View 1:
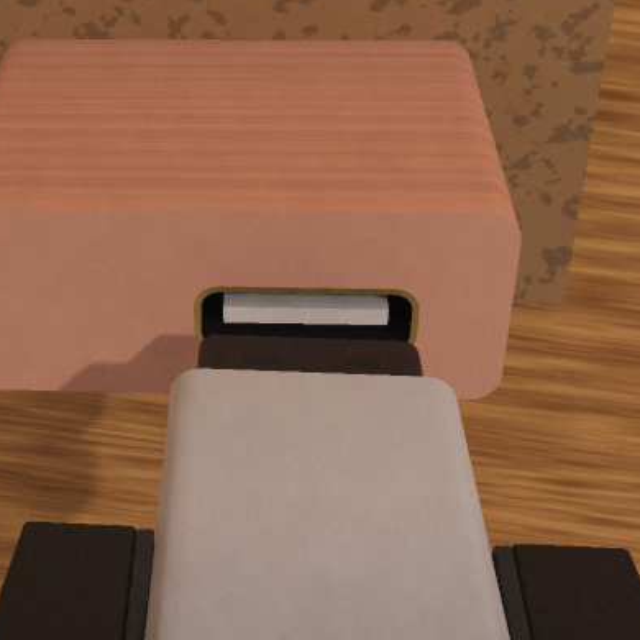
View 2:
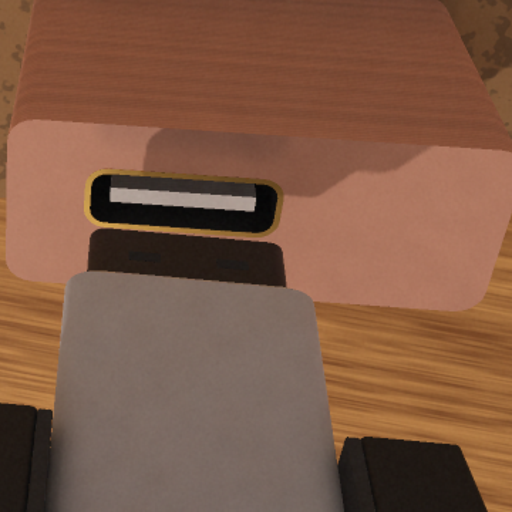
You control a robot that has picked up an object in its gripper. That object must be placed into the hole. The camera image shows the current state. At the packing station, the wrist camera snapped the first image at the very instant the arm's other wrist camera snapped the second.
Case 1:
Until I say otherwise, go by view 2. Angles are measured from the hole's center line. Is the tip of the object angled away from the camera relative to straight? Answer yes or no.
no
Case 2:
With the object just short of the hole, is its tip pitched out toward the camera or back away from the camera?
Out toward the camera
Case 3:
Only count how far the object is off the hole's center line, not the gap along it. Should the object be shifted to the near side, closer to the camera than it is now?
Yes
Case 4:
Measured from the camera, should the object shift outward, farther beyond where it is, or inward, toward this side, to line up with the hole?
Inward
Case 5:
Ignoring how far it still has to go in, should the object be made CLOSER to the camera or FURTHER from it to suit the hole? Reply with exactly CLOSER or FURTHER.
CLOSER
